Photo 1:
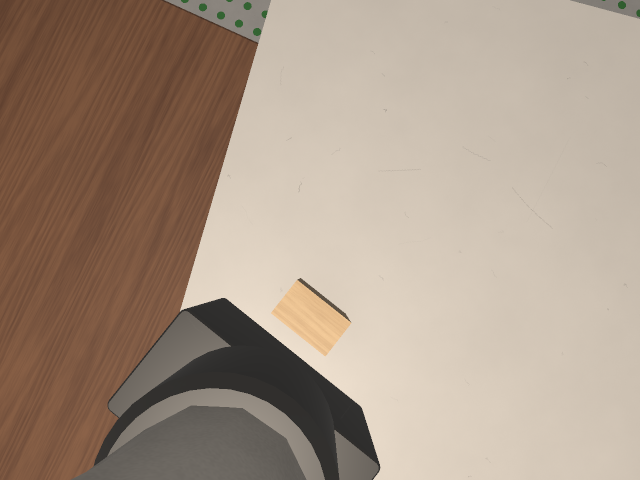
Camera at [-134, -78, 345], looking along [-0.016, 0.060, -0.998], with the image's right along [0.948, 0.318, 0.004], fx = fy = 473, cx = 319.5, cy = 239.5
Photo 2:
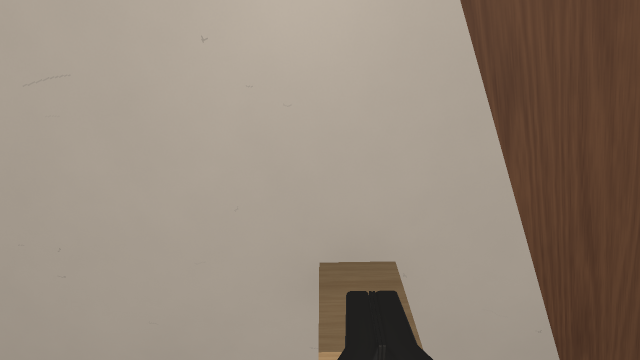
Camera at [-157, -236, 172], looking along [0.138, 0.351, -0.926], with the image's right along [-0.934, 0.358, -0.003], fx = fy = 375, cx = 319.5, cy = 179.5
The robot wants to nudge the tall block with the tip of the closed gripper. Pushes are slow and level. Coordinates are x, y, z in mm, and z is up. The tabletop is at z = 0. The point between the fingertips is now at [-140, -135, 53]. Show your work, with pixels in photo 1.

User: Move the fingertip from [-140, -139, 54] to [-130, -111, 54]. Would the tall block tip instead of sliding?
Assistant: Center of mass: [311, 313]
Path: [277, 362] to [308, 322]
The push is 54 mm up, and the edge of the base is 13 mm past the center of mass.
Tipping takes table friction over about 0.2, and most tables have more.
Answer: Yes
